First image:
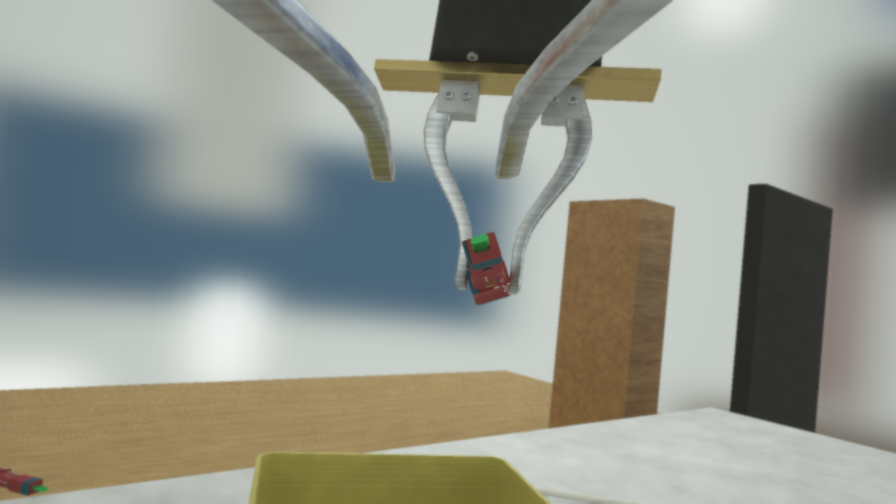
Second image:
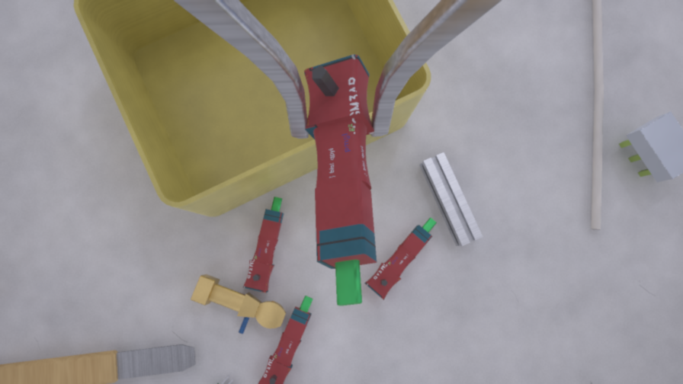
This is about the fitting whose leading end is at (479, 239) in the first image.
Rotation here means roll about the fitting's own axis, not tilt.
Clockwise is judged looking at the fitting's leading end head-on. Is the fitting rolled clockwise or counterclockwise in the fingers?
Counterclockwise

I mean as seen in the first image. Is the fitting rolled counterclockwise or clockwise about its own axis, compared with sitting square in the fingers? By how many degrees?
Counterclockwise, 23°

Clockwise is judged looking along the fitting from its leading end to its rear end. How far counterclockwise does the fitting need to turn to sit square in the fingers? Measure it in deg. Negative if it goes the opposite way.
-23

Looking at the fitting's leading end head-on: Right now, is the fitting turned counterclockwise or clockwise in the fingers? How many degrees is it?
Counterclockwise, 23°
